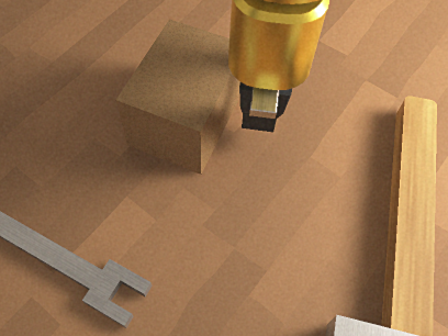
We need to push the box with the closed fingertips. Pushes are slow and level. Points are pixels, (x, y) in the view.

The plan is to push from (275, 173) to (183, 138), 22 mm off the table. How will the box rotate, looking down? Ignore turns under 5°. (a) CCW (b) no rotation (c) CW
c
